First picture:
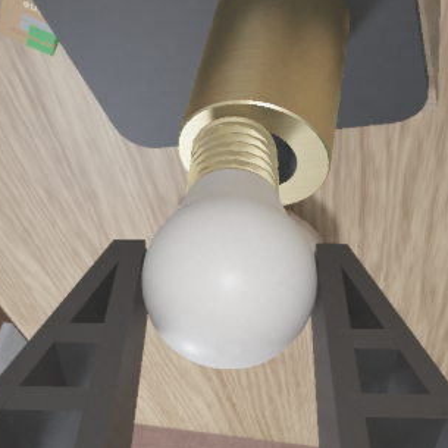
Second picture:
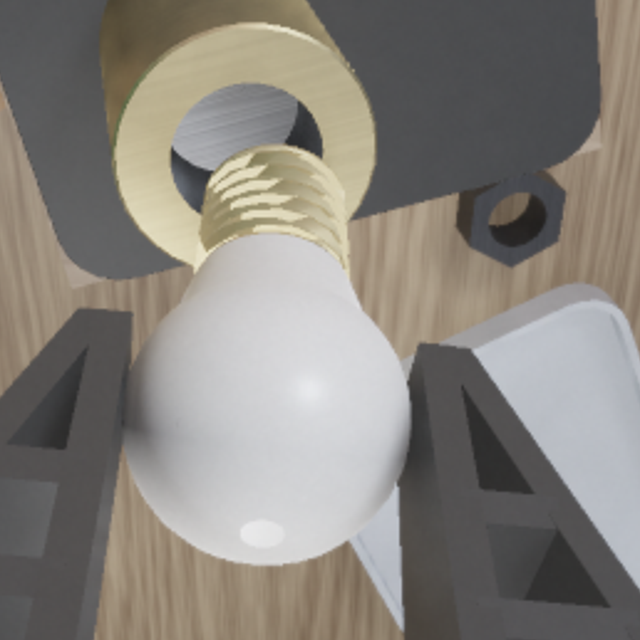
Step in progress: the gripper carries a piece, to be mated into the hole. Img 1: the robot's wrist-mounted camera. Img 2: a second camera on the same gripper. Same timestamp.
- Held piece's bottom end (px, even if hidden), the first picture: (234, 151)
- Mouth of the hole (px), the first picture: (252, 159)
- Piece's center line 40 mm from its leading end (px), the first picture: (228, 305)
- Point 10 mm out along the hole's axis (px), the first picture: (244, 198)
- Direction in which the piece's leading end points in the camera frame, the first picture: [0.02, -0.70, 0.72]
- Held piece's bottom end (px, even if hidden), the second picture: (274, 200)
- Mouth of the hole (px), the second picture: (247, 157)
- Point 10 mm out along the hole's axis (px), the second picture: (260, 193)
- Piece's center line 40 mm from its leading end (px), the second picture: (265, 460)
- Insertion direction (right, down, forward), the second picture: [-0.17, -0.53, 0.83]
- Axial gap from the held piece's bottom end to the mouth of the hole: 2.2 mm
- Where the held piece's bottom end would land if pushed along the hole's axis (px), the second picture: (271, 192)
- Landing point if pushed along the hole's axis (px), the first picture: (236, 142)
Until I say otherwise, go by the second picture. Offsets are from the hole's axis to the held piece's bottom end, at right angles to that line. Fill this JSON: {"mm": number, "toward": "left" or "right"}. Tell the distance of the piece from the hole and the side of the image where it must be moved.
{"mm": 1.2, "toward": "left"}
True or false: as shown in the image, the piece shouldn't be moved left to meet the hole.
False
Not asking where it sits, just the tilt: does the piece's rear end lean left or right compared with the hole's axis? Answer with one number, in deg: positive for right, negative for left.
-13.5
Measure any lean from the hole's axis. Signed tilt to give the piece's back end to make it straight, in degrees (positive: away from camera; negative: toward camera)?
-8.2°
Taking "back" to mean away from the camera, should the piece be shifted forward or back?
forward
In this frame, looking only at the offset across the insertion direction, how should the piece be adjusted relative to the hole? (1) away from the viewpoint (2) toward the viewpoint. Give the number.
2
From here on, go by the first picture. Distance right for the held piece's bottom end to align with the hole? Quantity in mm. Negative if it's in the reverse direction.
+3.9
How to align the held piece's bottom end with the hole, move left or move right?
Right
